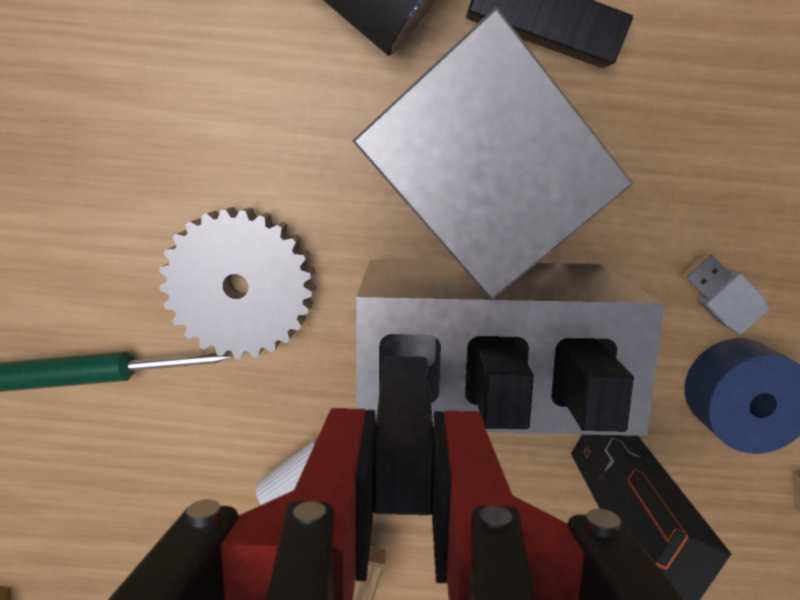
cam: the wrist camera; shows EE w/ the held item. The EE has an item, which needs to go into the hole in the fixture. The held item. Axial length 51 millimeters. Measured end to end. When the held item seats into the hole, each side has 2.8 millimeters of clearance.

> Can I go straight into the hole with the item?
Yes. It's lined up and straight, so push it straight in.
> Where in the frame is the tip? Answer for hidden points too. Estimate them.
[404, 382]
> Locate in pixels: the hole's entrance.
[409, 369]
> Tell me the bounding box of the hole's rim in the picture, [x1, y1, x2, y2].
[378, 334, 440, 403]
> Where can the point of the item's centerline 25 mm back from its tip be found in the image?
[404, 422]
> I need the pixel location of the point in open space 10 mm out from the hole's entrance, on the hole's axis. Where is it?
[409, 382]
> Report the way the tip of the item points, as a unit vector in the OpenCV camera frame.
[0.01, -0.25, 0.97]
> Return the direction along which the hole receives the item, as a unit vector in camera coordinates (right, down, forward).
[0.02, -0.25, 0.97]
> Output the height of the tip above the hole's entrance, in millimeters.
6
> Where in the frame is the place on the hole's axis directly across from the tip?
[409, 377]
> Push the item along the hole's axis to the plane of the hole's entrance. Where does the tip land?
[404, 374]
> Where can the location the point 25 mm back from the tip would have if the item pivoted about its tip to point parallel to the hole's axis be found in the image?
[403, 422]
